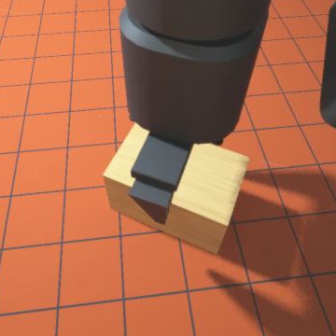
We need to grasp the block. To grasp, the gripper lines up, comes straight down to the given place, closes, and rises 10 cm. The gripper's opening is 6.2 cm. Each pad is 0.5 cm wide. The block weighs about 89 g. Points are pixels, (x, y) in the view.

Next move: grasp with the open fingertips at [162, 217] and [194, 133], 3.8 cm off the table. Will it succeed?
Yes.
